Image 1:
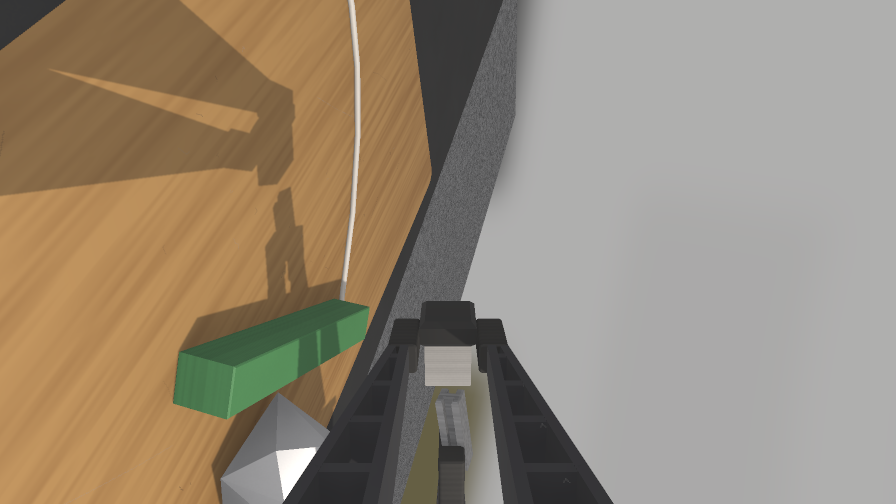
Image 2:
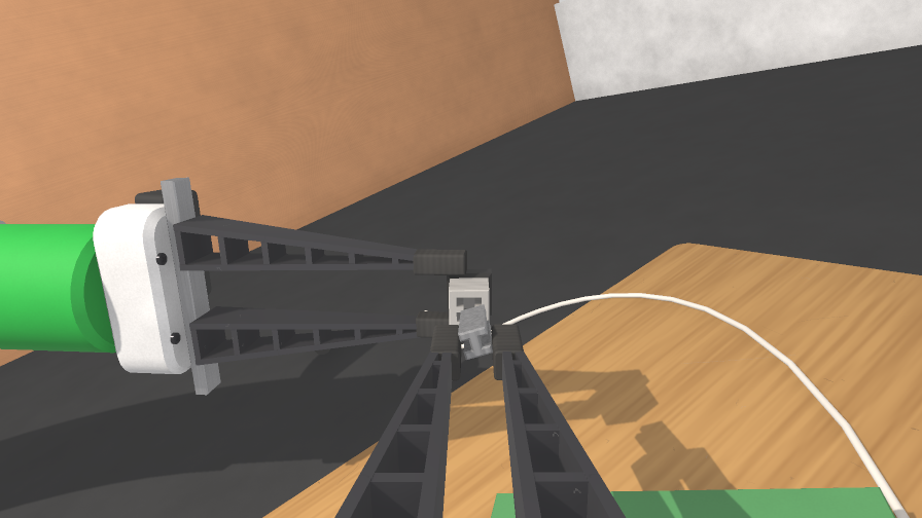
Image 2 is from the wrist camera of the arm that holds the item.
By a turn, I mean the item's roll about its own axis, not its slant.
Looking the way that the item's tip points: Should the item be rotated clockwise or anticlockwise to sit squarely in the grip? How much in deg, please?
16° clockwise
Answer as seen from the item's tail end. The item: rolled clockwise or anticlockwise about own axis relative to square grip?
Anticlockwise
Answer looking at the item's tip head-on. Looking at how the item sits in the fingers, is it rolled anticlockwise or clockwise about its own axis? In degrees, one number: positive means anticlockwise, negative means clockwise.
-16
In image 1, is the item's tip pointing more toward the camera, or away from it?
Toward
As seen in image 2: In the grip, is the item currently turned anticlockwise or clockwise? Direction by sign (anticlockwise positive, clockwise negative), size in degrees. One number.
16
